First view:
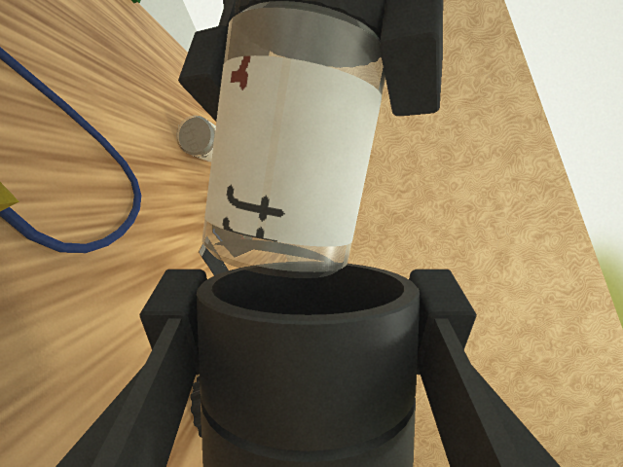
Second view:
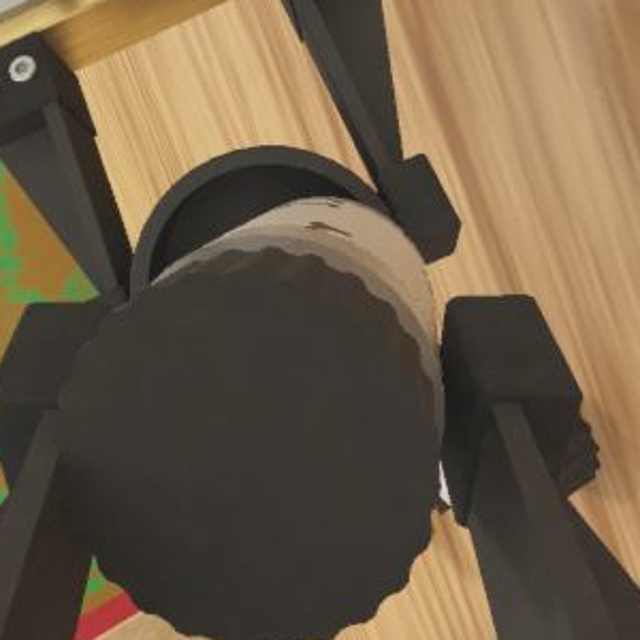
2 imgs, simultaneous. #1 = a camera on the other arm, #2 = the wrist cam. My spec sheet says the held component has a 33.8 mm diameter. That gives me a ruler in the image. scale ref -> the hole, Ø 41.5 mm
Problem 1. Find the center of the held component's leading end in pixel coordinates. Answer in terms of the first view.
(275, 255)
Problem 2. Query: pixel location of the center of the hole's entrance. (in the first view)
(308, 281)
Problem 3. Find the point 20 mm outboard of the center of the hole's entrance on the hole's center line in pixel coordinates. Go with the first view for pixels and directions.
(308, 191)
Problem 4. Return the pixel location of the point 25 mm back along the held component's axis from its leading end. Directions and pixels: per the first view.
(293, 148)
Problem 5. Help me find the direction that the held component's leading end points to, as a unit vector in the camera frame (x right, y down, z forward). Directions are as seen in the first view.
[-0.18, 0.97, 0.17]
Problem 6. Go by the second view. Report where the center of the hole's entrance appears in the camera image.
(270, 287)
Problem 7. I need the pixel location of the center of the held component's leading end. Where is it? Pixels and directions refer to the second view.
(325, 300)
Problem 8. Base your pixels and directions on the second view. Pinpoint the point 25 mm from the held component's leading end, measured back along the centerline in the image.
(302, 344)
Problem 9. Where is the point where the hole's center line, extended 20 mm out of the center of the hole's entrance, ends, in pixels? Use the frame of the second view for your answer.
(269, 315)
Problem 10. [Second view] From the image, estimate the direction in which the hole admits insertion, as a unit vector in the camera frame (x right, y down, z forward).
[0.01, -0.10, 0.99]
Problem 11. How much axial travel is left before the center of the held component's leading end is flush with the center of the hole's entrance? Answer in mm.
5.0 mm
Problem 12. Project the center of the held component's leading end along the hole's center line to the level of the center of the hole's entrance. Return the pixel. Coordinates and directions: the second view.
(323, 293)
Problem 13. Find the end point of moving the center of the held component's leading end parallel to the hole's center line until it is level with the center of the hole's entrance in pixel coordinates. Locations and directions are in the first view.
(275, 276)
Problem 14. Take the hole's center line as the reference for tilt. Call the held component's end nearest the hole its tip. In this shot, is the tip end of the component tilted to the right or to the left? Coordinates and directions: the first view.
It's tilted to the left.
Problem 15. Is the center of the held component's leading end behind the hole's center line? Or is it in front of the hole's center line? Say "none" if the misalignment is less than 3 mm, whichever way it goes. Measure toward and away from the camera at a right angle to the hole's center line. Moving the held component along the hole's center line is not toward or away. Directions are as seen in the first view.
behind
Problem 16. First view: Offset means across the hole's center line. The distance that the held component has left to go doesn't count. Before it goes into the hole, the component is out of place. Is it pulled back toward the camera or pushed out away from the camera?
Pushed out
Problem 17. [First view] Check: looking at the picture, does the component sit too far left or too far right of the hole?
Too far left
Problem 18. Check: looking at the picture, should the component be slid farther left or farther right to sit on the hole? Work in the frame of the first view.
Farther right
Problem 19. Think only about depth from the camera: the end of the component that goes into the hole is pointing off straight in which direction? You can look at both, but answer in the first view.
Away from the camera
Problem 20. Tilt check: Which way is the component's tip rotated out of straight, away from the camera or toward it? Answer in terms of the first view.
The tip is rotated 4° away from the camera.
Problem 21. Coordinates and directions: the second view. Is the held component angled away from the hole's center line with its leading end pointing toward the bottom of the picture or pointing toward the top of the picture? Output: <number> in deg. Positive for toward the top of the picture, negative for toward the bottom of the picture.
1
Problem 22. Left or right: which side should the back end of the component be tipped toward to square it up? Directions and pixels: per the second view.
Right
